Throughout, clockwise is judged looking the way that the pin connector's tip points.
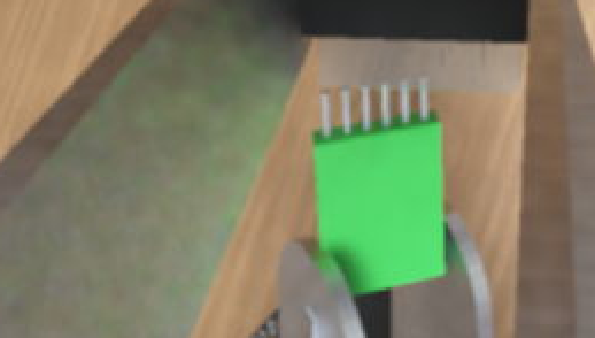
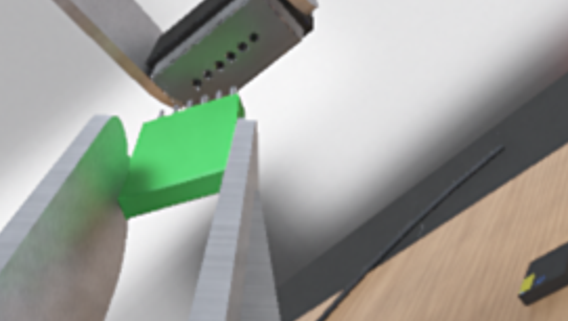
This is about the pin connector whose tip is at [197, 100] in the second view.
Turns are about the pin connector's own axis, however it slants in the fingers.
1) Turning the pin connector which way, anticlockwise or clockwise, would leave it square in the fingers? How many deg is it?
19° clockwise
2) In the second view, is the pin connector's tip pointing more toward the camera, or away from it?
away
